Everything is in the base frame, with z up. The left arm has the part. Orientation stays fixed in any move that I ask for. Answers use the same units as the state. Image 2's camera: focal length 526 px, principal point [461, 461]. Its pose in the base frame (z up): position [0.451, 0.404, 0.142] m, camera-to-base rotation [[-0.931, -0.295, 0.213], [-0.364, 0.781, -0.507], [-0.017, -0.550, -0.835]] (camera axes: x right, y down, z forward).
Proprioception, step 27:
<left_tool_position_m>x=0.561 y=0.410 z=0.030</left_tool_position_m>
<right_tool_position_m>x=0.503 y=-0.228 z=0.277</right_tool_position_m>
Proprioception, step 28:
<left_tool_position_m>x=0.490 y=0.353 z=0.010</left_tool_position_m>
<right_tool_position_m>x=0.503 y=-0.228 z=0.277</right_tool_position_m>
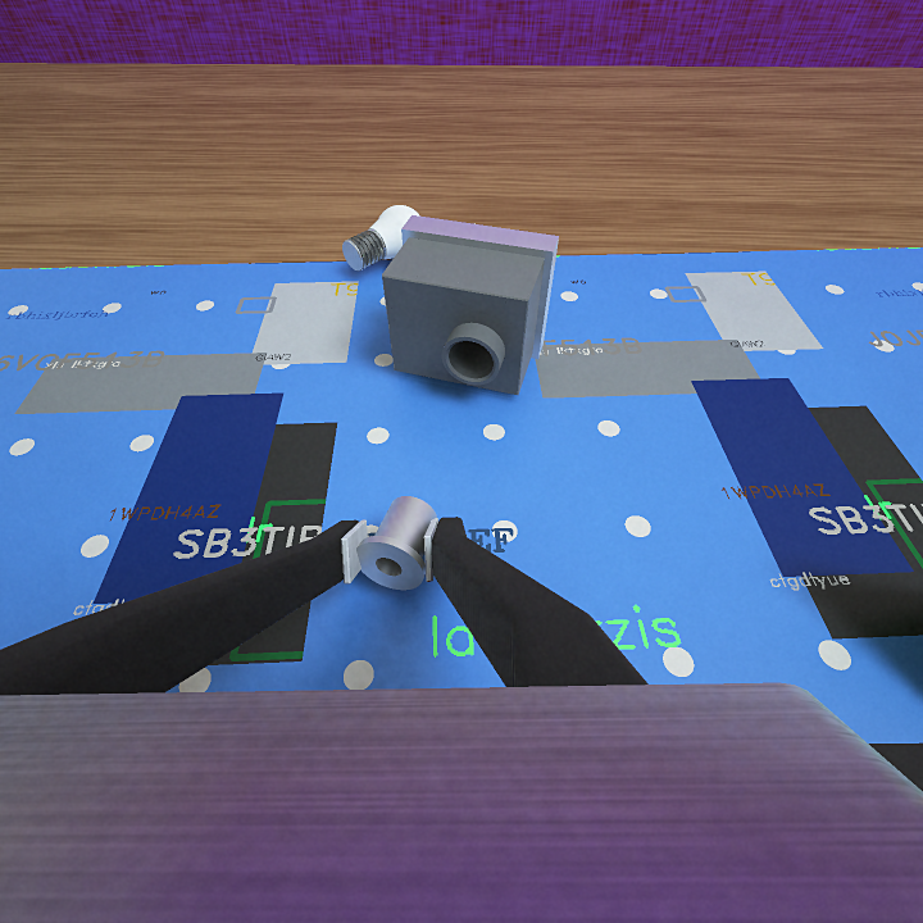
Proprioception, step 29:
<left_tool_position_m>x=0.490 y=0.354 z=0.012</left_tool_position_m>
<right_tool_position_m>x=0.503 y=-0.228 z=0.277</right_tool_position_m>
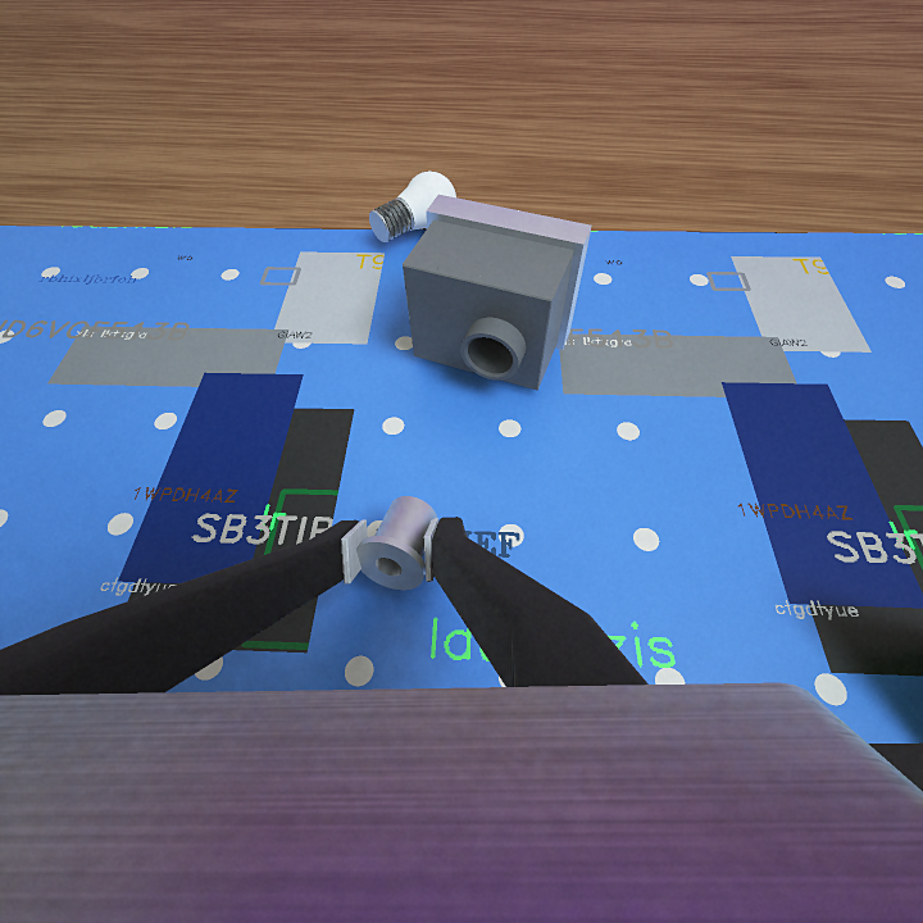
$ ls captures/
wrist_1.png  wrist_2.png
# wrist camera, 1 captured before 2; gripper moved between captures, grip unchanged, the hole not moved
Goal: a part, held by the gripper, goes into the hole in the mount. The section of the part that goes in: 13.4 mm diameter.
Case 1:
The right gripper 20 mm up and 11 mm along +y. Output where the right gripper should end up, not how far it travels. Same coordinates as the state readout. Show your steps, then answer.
Now at x=0.503 y=-0.228 z=0.277
Move by x=0.000 y=0.011 z=0.020
x: 0.503 + 0.000 = 0.503
y: -0.228 + 0.011 = -0.217
z: 0.277 + 0.020 = 0.297
Answer: x=0.503 y=-0.217 z=0.297
